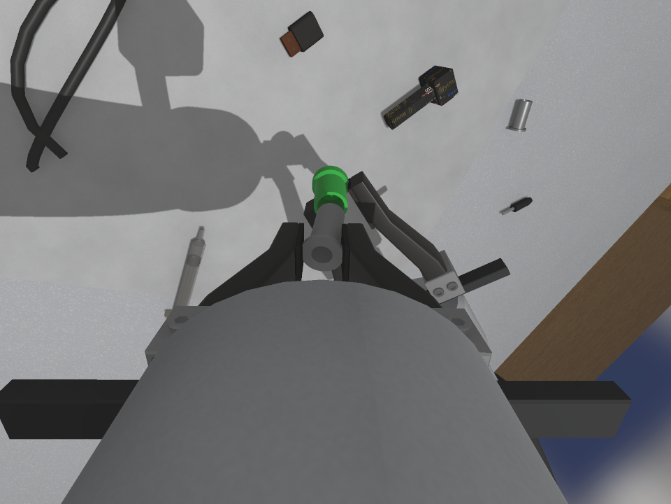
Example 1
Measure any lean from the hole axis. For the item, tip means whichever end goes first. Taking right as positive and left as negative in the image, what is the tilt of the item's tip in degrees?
8°

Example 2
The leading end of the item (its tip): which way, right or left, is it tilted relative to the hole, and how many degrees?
Right, 8°
